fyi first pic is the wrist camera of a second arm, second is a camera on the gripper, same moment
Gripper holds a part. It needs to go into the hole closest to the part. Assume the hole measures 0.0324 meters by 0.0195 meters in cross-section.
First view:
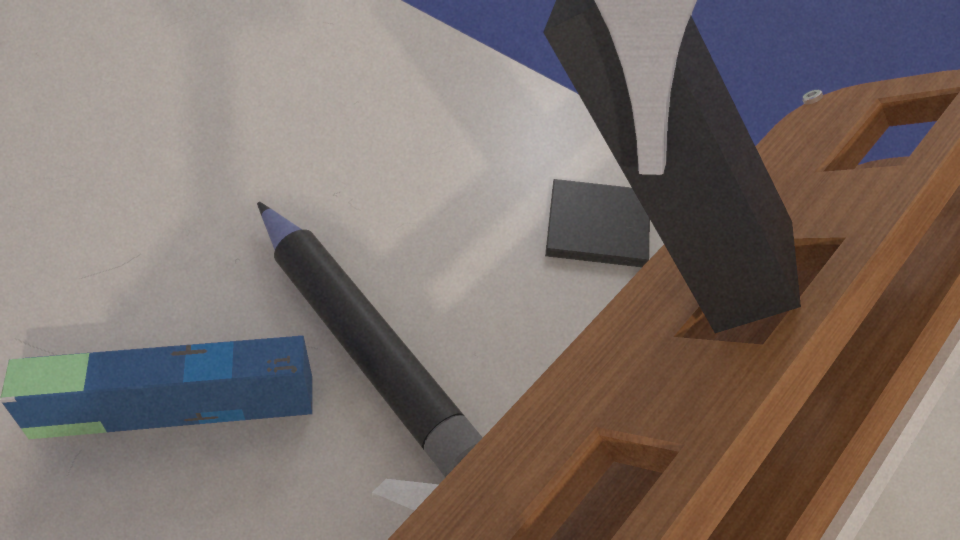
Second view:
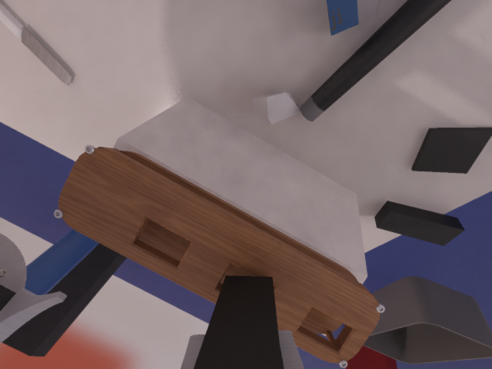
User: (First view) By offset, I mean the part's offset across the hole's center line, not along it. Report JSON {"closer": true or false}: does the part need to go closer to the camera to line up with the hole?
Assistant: {"closer": true}
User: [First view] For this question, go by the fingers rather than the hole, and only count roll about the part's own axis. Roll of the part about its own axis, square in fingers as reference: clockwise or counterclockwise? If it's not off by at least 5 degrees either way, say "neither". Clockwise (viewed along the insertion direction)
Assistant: neither
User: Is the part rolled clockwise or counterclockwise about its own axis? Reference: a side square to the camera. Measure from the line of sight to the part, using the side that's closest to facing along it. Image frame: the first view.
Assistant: clockwise
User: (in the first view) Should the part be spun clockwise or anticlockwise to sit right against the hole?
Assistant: clockwise
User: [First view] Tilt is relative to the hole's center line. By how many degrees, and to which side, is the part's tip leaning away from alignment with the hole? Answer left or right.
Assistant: 3 degrees, right
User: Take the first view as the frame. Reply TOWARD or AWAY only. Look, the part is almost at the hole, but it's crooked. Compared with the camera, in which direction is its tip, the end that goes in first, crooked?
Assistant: AWAY
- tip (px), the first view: [755, 275]
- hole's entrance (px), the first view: [759, 287]
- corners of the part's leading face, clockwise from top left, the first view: [716, 248], [792, 221], [800, 307], [714, 333]
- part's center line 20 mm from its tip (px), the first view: [715, 199]
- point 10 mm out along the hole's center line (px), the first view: [741, 247]
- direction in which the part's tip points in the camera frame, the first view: [0.52, 0.75, 0.41]
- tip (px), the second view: [249, 289]
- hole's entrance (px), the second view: [245, 288]
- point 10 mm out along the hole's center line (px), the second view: [245, 298]
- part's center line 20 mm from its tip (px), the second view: [246, 310]
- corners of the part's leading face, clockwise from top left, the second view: [225, 275], [272, 276], [272, 302], [226, 301]
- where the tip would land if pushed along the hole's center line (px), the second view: [249, 287]
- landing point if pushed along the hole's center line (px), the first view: [758, 281]
